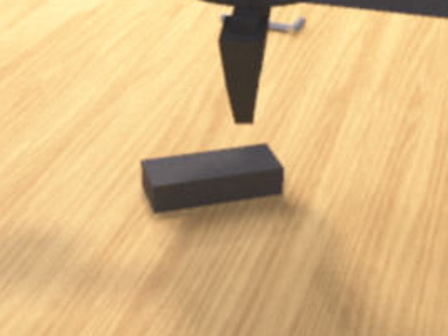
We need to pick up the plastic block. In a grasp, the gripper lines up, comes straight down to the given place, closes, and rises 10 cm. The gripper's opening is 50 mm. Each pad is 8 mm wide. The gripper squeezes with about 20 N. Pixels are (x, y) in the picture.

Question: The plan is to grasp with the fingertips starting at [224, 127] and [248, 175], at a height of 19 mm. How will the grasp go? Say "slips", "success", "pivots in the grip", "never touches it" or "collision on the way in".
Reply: never touches it
